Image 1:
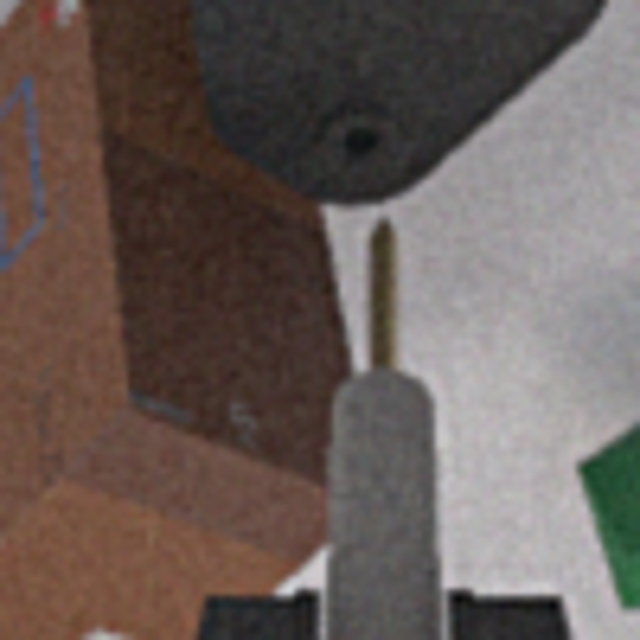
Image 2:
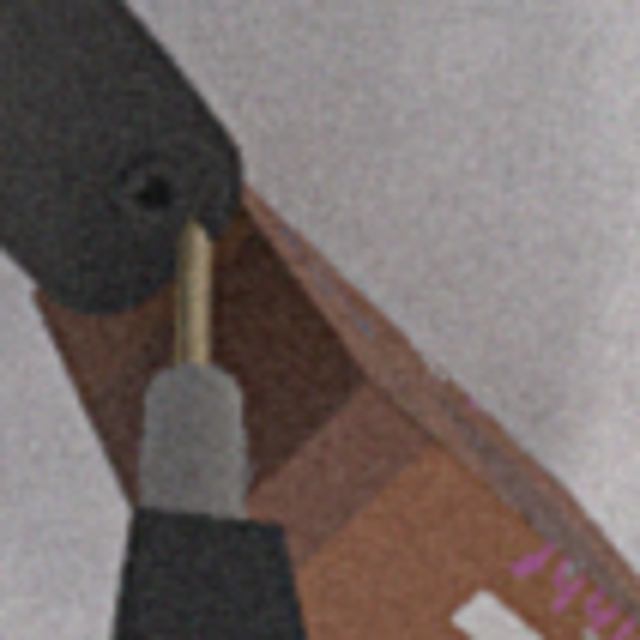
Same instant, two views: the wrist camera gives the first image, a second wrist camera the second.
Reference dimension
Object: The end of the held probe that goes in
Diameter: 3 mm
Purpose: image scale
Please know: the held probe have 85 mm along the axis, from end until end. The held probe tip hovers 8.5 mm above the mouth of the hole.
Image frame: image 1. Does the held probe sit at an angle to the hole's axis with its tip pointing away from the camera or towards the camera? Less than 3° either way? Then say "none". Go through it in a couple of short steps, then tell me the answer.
If it were straight, the held probe would be seen about 45° from end-on
It's seen about 30° from end-on
Its back end leans 45 - 30 = 15° towards the camera, so its tip points away from the camera
Final answer: away

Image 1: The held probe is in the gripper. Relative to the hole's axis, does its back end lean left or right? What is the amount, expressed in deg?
left, 6°

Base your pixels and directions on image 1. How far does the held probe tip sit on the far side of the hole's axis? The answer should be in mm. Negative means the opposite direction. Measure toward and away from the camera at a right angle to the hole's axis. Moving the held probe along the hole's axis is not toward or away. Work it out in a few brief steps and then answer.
Image 1: tip at (384,216), hole at (360,146)
Image 2: tip at (191,220), hole at (158,197)
Let g be the gap along the axis, d the offset away from image 1's camera, and s the offset to the right in image 1
s ≈ 0.9 mm
In image 1 it looks 6.8 mm out along the axis: 0.68 g + 0.73 d = 6.8
In image 2 it looks 1.6 mm across the axis (right is positive): 0.88 d + 0.47 s = 1.6
Solving: g = 8.6 mm, d = 1.3 mm
Final answer: +1.3
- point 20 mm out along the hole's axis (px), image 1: (391,296)
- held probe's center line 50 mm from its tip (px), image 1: (384,547)
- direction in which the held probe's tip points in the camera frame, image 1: [0.00, -0.69, 0.73]
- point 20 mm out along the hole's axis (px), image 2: (209,277)
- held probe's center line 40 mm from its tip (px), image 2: (193,459)
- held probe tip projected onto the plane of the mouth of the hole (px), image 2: (170,188)
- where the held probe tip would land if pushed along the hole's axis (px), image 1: (370,155)
